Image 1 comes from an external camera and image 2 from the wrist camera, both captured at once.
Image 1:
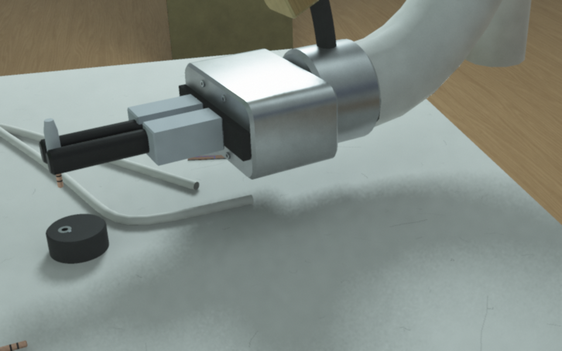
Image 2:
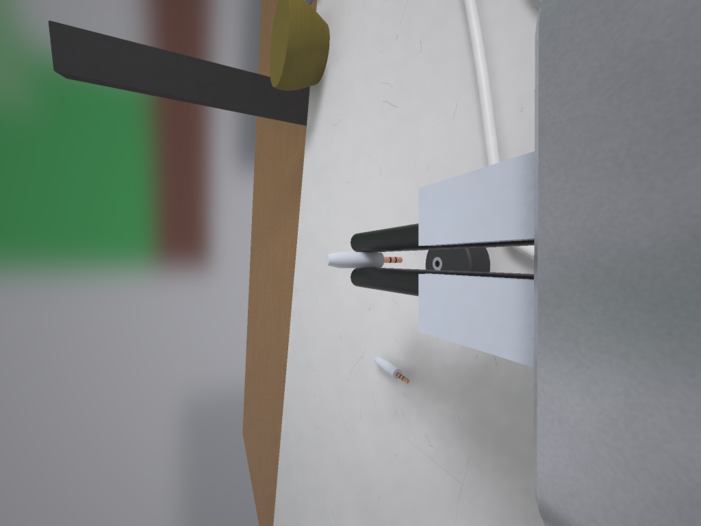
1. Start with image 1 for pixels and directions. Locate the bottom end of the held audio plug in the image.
(60, 187)

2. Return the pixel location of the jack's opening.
(64, 229)

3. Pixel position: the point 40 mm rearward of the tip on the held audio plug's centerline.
(50, 127)

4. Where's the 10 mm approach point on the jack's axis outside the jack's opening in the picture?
(62, 215)

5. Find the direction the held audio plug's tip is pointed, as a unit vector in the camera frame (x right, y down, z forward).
[0.03, 0.90, 0.44]

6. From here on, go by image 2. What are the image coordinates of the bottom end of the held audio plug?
(401, 259)

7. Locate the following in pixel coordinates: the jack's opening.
(437, 263)

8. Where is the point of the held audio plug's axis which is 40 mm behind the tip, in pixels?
(336, 260)

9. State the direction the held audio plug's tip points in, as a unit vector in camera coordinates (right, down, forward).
[0.89, -0.01, 0.45]

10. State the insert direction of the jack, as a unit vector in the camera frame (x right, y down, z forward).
[0.89, -0.01, 0.45]

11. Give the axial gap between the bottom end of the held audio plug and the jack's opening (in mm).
28.4 mm

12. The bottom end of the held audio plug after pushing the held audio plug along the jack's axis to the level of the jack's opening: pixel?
(440, 259)

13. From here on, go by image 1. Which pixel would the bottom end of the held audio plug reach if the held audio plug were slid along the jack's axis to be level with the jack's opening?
(67, 226)

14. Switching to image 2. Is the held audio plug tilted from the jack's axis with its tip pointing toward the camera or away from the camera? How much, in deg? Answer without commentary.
0°

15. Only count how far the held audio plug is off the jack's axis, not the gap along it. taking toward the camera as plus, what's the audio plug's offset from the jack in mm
+2.6 mm

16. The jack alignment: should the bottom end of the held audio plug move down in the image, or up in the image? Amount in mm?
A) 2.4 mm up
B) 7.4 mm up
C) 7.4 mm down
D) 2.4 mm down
D

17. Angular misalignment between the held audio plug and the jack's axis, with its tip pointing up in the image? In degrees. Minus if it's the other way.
0

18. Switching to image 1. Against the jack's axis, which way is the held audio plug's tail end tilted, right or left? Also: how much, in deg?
0°
